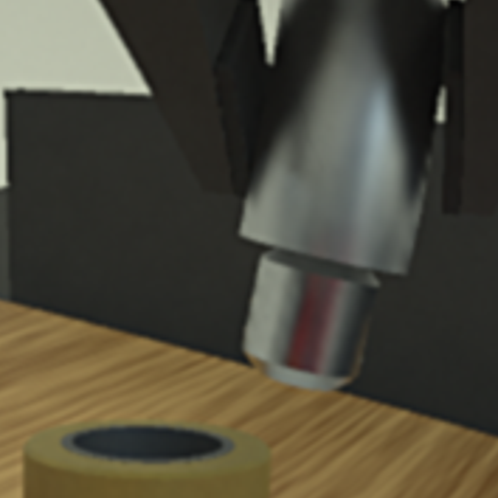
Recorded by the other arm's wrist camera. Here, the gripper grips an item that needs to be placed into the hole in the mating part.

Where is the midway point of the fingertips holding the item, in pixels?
(354, 162)
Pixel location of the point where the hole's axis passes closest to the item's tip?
(148, 410)
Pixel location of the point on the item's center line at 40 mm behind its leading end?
(365, 15)
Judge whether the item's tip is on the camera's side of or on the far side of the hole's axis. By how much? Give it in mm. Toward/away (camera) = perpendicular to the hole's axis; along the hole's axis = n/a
Far side, 23 mm
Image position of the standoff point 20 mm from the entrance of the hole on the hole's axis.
(150, 213)
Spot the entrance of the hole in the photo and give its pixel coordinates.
(147, 442)
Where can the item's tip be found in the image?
(295, 377)
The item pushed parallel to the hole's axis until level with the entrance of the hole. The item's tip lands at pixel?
(294, 403)
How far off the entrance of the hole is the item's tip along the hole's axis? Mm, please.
3 mm
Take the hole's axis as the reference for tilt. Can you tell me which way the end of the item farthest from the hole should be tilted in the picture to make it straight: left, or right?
Left
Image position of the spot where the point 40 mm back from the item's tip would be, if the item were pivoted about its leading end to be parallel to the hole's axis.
(293, 12)
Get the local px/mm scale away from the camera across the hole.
2.7
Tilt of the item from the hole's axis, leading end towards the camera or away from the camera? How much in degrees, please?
Away, 4 degrees
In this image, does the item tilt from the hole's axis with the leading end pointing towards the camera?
No
